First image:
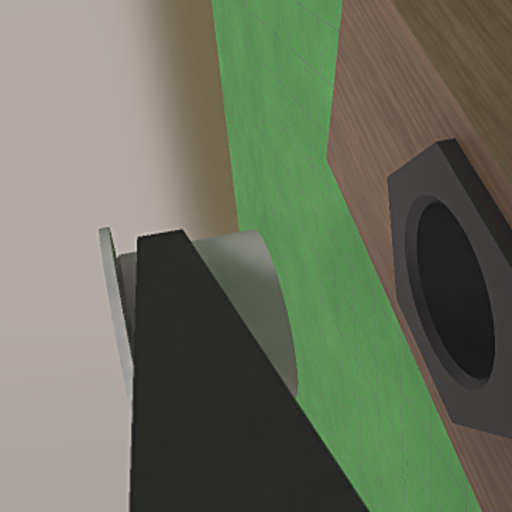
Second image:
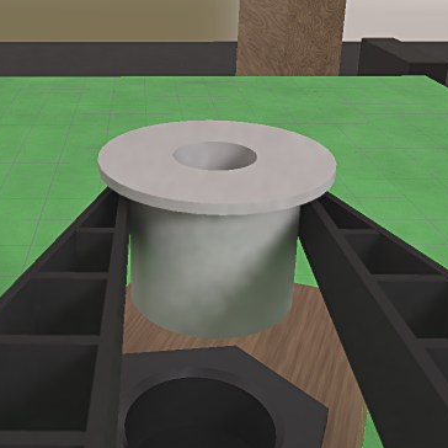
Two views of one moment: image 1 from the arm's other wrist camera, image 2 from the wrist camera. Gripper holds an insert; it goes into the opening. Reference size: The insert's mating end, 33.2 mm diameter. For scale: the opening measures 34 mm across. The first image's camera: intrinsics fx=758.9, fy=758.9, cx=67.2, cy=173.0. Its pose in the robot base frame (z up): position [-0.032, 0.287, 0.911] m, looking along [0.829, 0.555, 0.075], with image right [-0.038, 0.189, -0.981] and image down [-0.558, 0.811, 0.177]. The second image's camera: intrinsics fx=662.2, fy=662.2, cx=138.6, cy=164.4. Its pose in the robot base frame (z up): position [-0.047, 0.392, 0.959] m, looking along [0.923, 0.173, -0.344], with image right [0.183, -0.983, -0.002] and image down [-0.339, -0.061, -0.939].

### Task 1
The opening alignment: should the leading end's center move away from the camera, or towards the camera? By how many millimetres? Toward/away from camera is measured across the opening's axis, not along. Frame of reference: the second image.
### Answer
0 mm
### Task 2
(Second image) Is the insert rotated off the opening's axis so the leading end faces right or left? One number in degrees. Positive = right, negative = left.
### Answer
0
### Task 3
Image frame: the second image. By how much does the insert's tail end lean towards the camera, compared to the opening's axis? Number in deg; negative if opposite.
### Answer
1
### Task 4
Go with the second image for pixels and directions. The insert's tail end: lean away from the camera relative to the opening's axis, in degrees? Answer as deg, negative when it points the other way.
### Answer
-1
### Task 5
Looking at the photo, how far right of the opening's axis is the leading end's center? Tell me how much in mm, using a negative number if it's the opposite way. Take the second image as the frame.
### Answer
1
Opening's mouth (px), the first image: (444, 290)
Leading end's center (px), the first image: (271, 312)
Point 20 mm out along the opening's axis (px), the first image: (339, 307)
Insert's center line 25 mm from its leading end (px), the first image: (145, 335)
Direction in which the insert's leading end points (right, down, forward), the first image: [0.98, -0.19, -0.06]
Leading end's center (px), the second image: (210, 290)
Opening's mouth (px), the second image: (199, 419)
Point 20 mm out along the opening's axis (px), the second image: (202, 344)
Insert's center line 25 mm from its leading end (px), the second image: (214, 179)
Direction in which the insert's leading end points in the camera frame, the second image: [0.01, 0.93, 0.36]
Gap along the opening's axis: 33 mm
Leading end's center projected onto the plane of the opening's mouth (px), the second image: (205, 418)
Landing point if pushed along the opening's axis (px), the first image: (444, 284)
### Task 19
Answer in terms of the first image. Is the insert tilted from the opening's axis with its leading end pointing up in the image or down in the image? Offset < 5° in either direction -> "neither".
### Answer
neither
